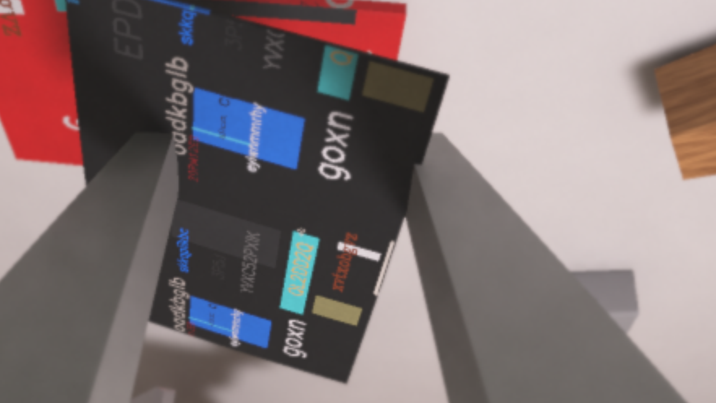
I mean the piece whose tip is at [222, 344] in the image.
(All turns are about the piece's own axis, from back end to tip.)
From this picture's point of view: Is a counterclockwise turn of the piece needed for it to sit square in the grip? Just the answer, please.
yes
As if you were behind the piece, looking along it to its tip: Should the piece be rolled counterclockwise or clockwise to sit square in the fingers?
counterclockwise
